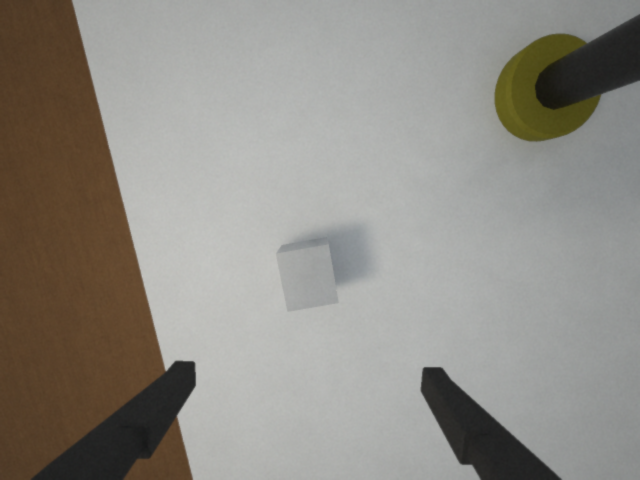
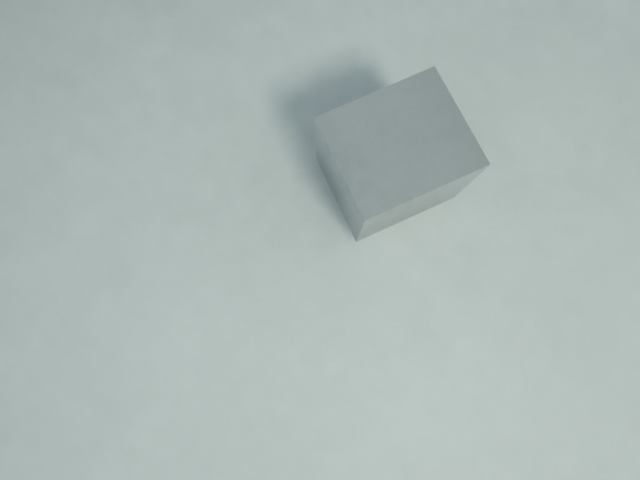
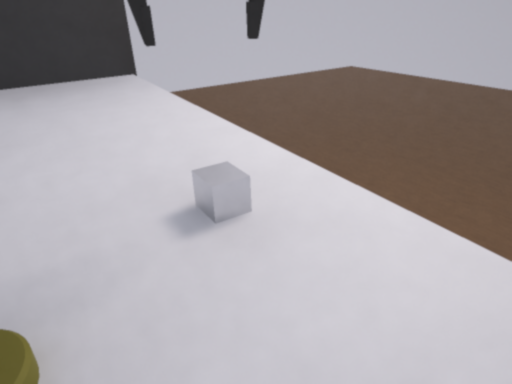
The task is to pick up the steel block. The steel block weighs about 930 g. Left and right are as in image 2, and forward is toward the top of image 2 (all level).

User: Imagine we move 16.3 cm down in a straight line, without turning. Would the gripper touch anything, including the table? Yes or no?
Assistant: No
